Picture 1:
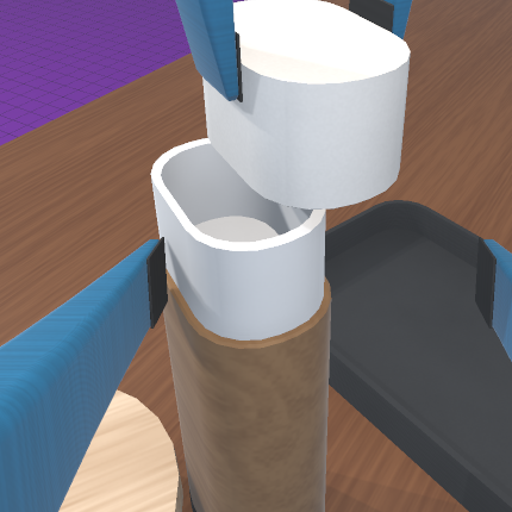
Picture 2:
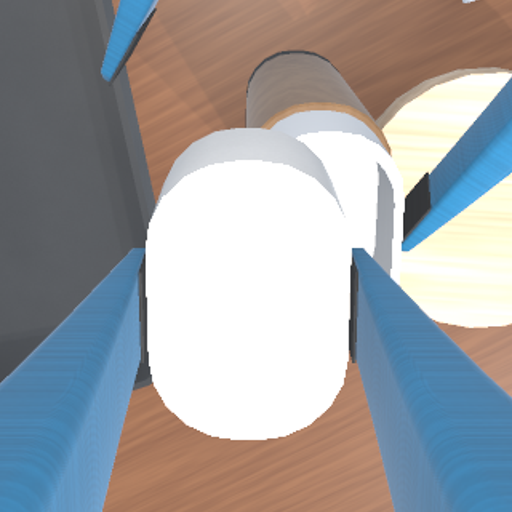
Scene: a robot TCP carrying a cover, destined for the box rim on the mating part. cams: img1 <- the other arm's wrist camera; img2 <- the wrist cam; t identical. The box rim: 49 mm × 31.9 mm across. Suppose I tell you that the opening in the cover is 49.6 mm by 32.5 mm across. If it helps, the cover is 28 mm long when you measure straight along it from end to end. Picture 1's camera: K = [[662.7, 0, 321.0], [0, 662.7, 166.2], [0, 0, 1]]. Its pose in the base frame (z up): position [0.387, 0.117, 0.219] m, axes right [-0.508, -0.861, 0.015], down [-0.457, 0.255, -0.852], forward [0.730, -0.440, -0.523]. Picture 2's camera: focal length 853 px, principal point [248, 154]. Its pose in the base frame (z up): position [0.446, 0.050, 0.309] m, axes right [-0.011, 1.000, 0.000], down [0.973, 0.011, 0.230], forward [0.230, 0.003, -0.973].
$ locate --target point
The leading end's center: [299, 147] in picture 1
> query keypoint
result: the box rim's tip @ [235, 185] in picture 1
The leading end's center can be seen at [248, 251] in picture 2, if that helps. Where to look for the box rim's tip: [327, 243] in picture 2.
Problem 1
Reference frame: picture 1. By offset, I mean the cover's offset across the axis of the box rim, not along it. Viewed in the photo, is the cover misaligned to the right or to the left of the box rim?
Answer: Right

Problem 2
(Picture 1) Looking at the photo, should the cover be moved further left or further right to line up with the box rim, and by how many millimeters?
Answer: Further left, 15.3 mm

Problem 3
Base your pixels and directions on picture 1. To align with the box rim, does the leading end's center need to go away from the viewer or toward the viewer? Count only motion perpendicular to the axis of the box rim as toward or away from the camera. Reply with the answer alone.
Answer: toward
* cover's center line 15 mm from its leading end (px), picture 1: [299, 90]
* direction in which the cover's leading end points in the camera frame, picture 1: [-0.02, 0.85, 0.52]
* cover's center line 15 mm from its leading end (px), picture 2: [248, 278]
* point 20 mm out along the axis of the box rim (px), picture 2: [337, 277]
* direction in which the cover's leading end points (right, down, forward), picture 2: [0.00, -0.23, 0.97]
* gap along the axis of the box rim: 5.4 mm
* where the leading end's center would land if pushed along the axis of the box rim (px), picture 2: [248, 242]
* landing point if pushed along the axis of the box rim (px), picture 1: [299, 166]
